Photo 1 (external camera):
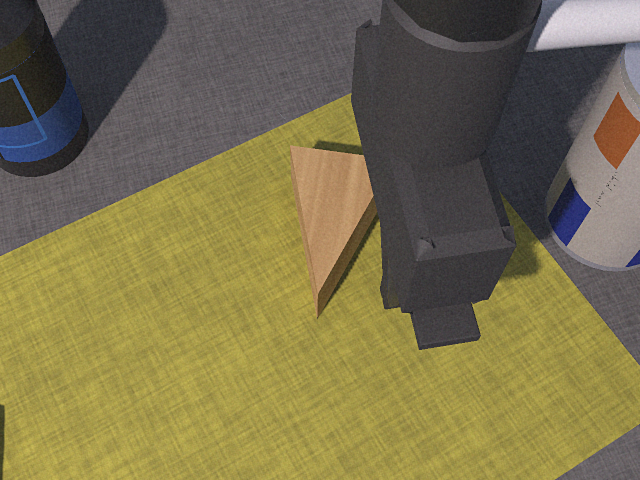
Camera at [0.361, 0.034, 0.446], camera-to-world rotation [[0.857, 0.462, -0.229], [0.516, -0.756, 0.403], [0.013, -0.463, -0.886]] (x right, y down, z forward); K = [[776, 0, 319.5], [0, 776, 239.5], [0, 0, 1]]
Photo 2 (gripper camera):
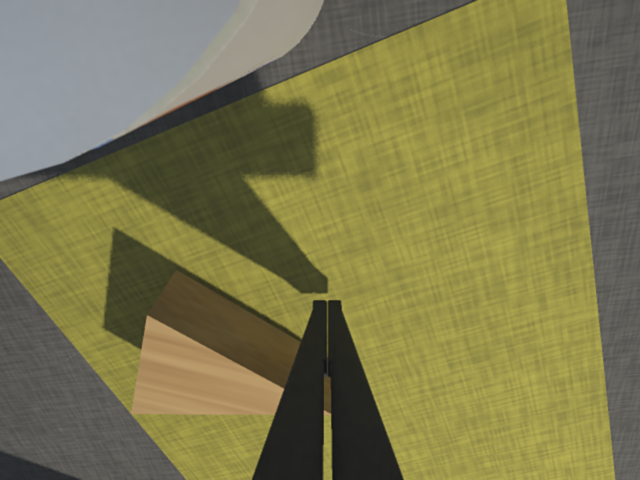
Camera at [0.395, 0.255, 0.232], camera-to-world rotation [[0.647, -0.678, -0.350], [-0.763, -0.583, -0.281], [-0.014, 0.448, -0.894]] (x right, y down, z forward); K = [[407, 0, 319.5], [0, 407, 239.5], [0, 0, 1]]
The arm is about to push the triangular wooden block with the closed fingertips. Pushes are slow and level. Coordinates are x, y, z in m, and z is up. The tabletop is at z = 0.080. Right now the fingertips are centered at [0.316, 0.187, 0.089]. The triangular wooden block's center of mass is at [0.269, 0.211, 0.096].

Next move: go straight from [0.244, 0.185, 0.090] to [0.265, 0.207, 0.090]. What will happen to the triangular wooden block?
It slides along with almost no turn.
